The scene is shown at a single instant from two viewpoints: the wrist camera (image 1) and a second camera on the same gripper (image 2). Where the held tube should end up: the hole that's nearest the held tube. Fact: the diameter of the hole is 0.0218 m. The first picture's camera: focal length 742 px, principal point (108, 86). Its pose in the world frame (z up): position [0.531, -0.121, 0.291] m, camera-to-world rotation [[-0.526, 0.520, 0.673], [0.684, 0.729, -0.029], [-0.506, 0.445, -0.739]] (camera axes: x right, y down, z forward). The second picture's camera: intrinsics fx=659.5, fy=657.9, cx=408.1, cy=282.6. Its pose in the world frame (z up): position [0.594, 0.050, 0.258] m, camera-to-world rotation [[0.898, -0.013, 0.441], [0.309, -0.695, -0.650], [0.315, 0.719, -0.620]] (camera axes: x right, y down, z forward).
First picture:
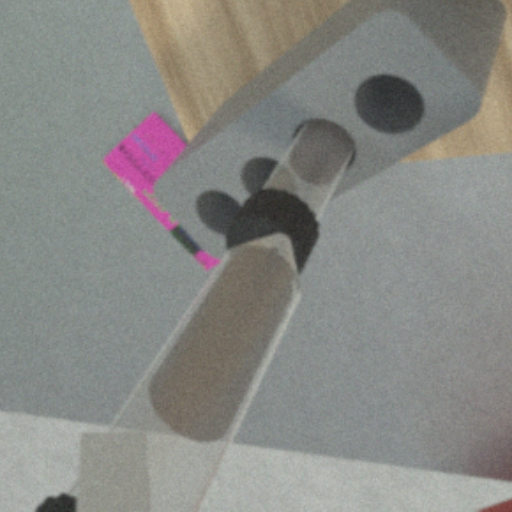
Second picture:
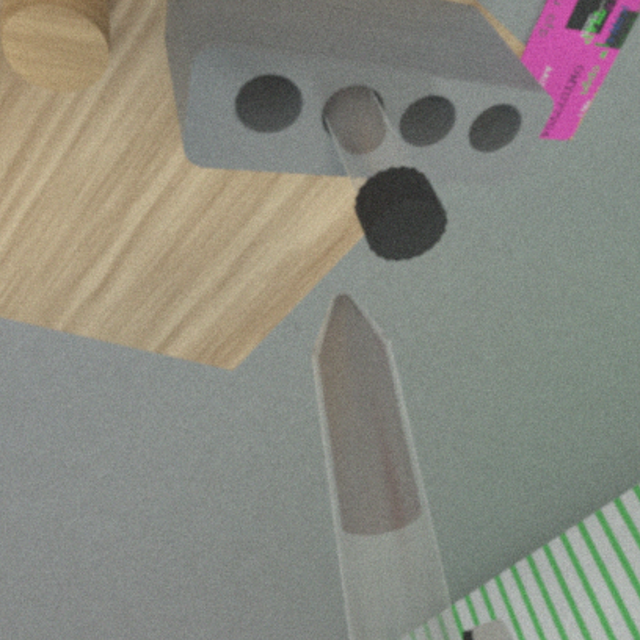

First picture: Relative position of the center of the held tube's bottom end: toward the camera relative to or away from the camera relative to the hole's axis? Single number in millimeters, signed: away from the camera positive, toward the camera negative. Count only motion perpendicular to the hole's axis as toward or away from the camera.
2.1
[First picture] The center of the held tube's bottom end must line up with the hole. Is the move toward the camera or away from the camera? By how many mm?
Toward, 2.1 mm
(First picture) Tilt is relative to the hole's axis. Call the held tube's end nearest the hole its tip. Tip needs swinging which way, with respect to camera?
Toward the camera.
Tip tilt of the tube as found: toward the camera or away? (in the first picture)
As found, the tip is tilted 7° away from the camera.
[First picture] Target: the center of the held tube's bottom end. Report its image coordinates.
(281, 241)
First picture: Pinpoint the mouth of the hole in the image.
(387, 105)
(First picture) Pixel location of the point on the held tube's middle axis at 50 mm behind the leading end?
(206, 373)
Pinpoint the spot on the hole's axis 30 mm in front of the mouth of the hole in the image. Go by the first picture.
(364, 153)
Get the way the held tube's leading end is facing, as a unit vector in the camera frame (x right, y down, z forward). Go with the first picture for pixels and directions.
[0.48, -0.35, 0.80]
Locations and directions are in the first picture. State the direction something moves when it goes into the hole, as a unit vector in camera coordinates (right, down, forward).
[0.51, -0.44, 0.74]
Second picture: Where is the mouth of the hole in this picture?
(269, 106)
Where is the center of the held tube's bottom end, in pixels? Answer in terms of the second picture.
(341, 296)
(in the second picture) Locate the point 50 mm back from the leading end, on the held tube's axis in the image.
(374, 477)
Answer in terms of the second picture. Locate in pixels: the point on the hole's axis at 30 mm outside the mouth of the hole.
(288, 162)
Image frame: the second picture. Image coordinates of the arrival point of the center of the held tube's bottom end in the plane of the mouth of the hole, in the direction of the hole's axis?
(282, 125)
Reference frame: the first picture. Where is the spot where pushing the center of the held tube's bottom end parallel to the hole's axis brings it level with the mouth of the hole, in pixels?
(360, 99)
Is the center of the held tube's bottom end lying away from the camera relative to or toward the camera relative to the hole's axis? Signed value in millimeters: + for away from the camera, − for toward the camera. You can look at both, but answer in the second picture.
8.4
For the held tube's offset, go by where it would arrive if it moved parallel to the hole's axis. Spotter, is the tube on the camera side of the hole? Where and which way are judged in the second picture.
No
